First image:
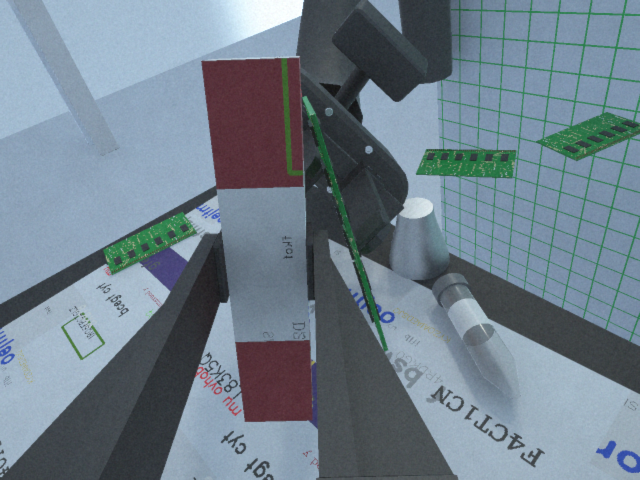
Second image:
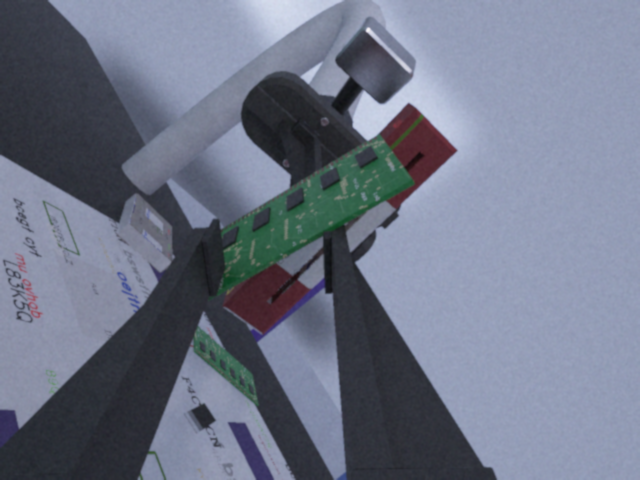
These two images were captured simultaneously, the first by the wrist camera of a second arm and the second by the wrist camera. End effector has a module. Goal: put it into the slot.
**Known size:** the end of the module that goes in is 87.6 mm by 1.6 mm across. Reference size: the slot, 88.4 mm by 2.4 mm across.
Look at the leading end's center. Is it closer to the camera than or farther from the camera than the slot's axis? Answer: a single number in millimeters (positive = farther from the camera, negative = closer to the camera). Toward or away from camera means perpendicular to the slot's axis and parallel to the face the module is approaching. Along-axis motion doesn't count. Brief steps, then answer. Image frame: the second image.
The second image: leading end at [279, 196], slot at [339, 234]
The first image: leading end at [354, 247], slot at [264, 240]
Let g be the gap along the axis, d the offset away from the second image's camera, and s the offset to the right in the second image
s ≈ -23.7 mm
In the second image it looks -17.8 mm out along the axis: 0.42 g + 0.9 d + 0.15 s = -17.8
In the first image it looks 4.1 mm out along the axis: 0.42 g - 0.81 d + 0.4 s = 4.1
Solving: g = 1.0 mm, d = -16.3 mm
So: -16.3

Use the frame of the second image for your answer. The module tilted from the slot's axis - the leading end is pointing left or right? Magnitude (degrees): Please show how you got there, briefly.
Leading end at [279, 196]
30 mm back along its center line: [277, 230]
If it were straight, that would be at [273, 226]
The difference has a component of 4.0 px right
At about 3.1 px/mm, that's 4.0 / 3.1 = 1.3 mm
Its rear end leans asin(1.3 / 30) = 2° that way, so its leading end points left
So: left, 2°

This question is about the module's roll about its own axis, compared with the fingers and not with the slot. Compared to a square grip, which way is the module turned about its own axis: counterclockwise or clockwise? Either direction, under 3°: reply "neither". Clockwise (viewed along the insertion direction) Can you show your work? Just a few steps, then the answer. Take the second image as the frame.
Across its leading end, its midline runs from [193, 247] to [375, 138]
Square in the fingers, that would run from [170, 200] to [387, 191]
So it's rolled about 30° counterclockwise
So: counterclockwise

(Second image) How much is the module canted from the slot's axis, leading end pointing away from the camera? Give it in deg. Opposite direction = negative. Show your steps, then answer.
If it were straight, the module would be seen about 20° from end-on
It's seen about 22° from end-on
Its rear end leans 22 - 20 = 2° farther from the camera, so its leading end points closer to the camera
So: -2

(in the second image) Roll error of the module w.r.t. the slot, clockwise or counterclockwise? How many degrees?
clockwise, 16°

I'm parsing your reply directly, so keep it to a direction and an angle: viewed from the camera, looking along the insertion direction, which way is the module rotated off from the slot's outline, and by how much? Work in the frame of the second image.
clockwise 16°
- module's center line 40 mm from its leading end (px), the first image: [338, 206]
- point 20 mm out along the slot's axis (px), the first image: [269, 217]
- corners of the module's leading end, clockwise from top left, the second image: [192, 246], [373, 136], [376, 140], [194, 249]
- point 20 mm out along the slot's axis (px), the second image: [342, 257]
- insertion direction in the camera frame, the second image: [0.00, -0.42, 0.91]
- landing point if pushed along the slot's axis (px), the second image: [279, 195]
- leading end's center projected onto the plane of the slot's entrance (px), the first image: [354, 248]
